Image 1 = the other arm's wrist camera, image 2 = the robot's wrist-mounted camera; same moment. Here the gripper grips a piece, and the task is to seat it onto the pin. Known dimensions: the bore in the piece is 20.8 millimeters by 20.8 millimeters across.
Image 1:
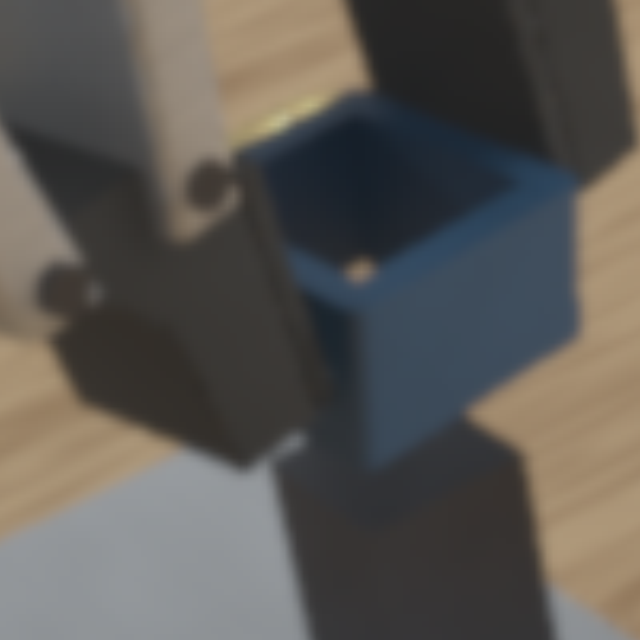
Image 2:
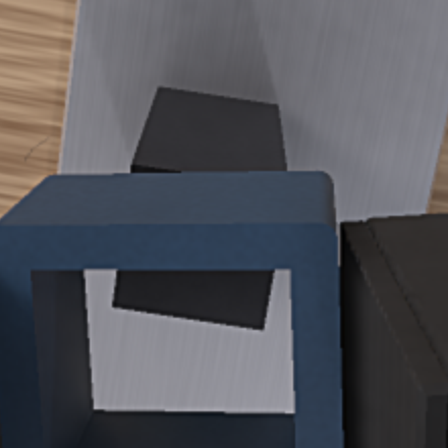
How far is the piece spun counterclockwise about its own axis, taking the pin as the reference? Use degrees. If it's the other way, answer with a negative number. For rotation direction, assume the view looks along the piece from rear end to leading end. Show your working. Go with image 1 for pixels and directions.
Across its leading end, its midline runs from (251, 416) to (472, 284)
Matched to the pin, that would run from (231, 403) to (492, 295)
So it's rolled about 11° counterclockwise
Answer: 11
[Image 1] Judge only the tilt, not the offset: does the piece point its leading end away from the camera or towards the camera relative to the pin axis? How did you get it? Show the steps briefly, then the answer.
If it were straight, the piece would be seen about 59° from end-on
It's seen about 57° from end-on
Its rear end leans 59 - 57 = 2° towards the camera, so its leading end points away from the camera
Answer: away
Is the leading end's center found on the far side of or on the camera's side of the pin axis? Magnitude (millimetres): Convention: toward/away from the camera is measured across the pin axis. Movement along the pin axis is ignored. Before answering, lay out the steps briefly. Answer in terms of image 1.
Image 1: leading end at (365, 348), pin at (395, 456)
Image 2: leading end at (190, 312), pin at (198, 249)
Let g be the gap along the axis, d the offset away from image 1's camera, and s the offset to the right in image 1
s ≈ -0.7 mm
In image 1 it looks 10.1 mm out along the axis: 0.83 g + 0.55 d = 10.1
In image 2 it looks -0.1 mm across the axis (right is positive): -0.51 d - 0.86 s = -0.1
Solving: g = 11.3 mm, d = 1.4 mm
Answer: far side, 1.4 mm
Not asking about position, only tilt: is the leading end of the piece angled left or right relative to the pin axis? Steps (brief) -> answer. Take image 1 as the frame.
Leading end at (365, 348)
10 mm back along its center line: (359, 253)
If it were straight, that would be at (346, 253)
The difference has a component of 13.3 px right
At about 11.33 px/mm, that's 13.3 / 11.33 = 1.2 mm
Its rear end leans asin(1.2 / 10) = 7° that way, so its leading end points left
Answer: left
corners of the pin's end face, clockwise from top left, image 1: (267, 460), (418, 382), (525, 451), (370, 535)
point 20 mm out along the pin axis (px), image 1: (358, 271)
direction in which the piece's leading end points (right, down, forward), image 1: [0.07, 0.91, 0.41]
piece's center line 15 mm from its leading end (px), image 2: (167, 385)
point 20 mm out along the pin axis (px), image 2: (188, 345)
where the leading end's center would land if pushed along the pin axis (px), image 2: (196, 262)
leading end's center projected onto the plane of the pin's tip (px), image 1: (385, 450)
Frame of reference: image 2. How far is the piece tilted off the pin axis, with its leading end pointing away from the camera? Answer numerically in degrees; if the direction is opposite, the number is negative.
5
